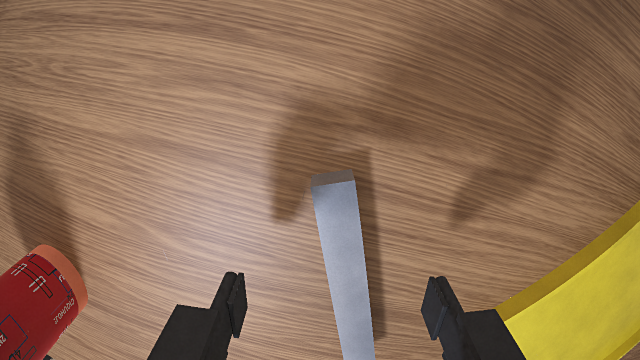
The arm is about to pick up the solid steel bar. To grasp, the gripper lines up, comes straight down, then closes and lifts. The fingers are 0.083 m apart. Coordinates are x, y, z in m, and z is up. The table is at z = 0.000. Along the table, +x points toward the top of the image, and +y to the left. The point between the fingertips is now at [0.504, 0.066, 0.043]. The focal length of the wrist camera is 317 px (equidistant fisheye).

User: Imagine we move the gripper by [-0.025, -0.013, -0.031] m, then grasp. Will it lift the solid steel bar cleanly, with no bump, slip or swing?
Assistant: Yes

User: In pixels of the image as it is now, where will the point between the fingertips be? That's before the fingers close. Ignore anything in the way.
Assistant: [355, 293]

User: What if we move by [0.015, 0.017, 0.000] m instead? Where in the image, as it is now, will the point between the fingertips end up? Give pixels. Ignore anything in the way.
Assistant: [299, 267]

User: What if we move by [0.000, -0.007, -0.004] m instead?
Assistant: [350, 290]
